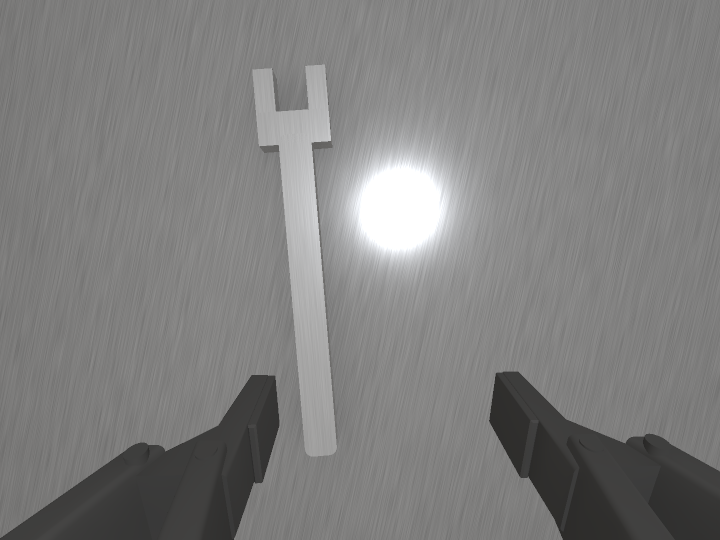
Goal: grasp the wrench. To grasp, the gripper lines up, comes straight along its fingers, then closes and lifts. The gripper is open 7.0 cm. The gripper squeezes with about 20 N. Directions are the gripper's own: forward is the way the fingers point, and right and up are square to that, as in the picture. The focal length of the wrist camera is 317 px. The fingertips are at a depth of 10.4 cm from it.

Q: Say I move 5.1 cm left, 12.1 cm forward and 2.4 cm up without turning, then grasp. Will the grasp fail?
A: No.

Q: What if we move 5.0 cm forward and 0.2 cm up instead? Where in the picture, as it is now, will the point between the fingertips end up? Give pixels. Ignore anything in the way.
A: (375, 324)

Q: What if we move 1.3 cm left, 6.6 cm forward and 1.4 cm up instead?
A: (349, 288)

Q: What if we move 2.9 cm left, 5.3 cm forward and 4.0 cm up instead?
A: (310, 244)

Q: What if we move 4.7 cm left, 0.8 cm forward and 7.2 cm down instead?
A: (265, 535)
